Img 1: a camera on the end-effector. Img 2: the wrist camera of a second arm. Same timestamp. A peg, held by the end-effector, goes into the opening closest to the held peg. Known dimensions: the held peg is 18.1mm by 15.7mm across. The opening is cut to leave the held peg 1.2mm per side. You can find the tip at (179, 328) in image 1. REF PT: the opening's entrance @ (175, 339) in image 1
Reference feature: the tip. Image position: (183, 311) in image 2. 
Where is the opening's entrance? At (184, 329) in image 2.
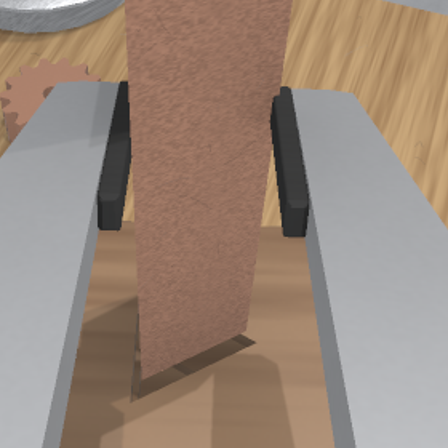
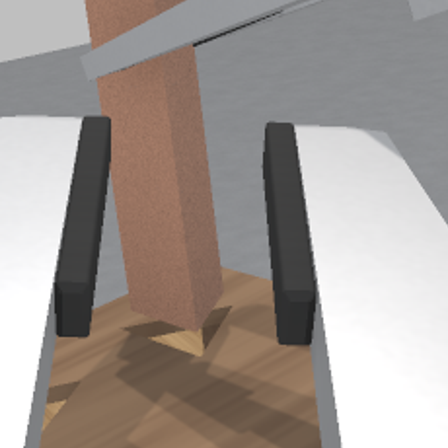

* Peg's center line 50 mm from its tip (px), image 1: (184, 101)
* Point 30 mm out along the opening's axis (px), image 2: (163, 176)
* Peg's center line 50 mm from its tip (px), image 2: (148, 45)
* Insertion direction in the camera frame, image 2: [0.13, 0.92, 0.36]
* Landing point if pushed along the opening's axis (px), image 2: (186, 328)
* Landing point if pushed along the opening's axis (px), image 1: (178, 339)

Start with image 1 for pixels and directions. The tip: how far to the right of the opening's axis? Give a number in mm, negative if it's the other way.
0.5
